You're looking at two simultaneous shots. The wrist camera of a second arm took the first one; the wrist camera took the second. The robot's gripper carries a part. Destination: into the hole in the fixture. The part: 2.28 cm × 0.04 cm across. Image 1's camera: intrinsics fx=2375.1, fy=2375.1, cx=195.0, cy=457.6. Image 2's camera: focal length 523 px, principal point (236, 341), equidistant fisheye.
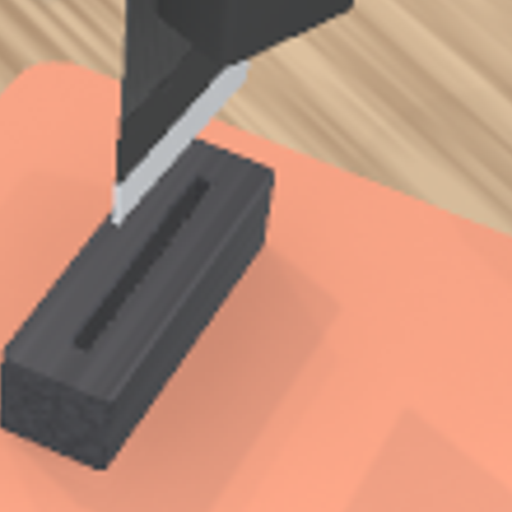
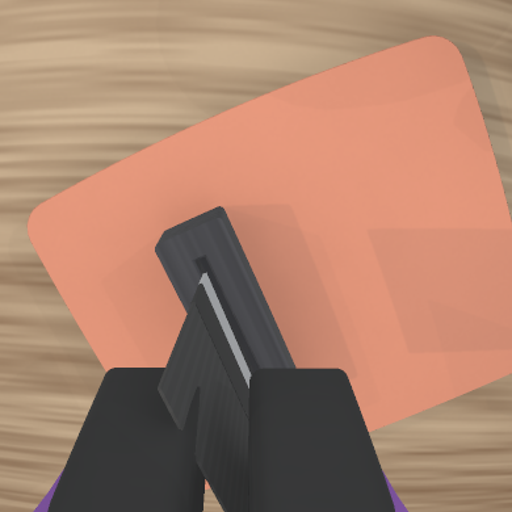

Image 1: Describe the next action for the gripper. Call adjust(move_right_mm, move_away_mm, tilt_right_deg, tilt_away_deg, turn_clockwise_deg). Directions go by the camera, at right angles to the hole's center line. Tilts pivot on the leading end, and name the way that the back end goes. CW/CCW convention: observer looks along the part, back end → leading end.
adjust(-2.1, -0.9, 2, -3, -2)
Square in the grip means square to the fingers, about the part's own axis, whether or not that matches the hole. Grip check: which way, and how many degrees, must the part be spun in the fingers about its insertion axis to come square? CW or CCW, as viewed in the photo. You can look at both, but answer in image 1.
CW 22.1°
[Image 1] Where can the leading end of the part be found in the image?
(182, 148)
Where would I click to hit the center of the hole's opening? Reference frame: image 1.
(144, 258)
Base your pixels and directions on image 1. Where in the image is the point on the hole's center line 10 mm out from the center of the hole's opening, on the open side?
(154, 172)
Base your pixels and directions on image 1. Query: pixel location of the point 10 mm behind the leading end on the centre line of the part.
(190, 48)
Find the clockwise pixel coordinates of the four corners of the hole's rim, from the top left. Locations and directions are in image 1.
(197, 174), (213, 181), (88, 349), (70, 342)
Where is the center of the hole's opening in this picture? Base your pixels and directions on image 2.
(234, 330)
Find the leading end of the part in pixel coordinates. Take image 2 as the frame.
(240, 355)
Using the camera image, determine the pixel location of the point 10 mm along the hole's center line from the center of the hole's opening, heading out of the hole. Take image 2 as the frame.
(234, 362)
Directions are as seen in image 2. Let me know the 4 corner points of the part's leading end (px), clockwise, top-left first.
(204, 277), (208, 276), (272, 423), (269, 424)
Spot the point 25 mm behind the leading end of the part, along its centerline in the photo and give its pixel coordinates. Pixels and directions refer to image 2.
(224, 485)
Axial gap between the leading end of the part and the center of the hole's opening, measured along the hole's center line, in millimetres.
12.2 mm
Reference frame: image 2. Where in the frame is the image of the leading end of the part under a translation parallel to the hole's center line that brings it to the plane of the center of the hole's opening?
(240, 317)
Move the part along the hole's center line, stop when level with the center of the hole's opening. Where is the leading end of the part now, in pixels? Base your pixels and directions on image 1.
(169, 254)
